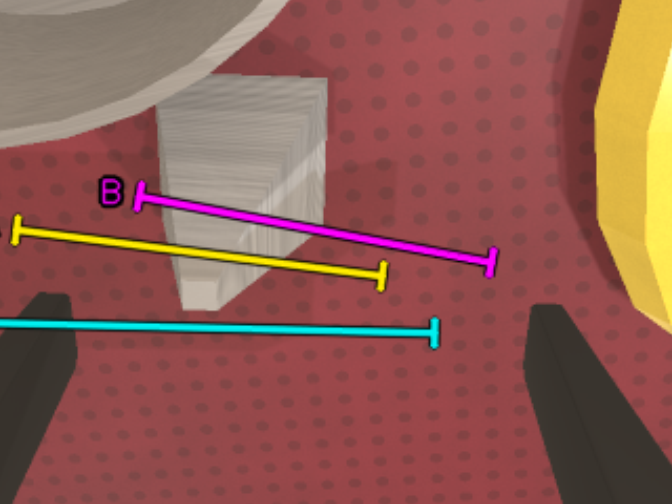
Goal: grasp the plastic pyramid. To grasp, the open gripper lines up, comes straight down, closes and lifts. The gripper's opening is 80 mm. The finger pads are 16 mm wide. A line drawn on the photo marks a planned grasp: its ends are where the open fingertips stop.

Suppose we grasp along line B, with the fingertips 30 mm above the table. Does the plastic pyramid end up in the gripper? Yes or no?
Yes
